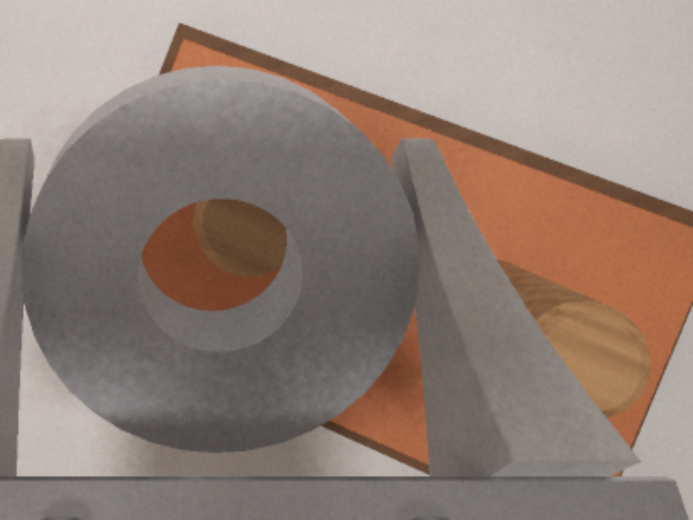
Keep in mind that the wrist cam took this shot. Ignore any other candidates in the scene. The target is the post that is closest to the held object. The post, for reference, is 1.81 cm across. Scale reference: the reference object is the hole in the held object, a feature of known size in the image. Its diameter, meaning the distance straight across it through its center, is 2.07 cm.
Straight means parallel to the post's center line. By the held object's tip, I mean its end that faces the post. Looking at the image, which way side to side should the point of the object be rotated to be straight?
Right

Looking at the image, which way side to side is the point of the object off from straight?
Left

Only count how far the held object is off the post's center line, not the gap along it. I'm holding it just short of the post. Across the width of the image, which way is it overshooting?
To the left.

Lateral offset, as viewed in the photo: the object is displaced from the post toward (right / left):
Left

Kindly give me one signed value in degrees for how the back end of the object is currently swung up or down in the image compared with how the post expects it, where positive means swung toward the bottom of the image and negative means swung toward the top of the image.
+16°

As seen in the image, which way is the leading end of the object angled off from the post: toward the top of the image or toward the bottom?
top

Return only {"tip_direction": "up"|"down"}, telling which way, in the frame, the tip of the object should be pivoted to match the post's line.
{"tip_direction": "down"}

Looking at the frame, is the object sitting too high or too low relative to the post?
Too low

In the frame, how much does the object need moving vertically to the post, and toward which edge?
1.8 mm, toward the top edge

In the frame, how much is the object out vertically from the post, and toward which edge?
1.8 mm, toward the bottom edge
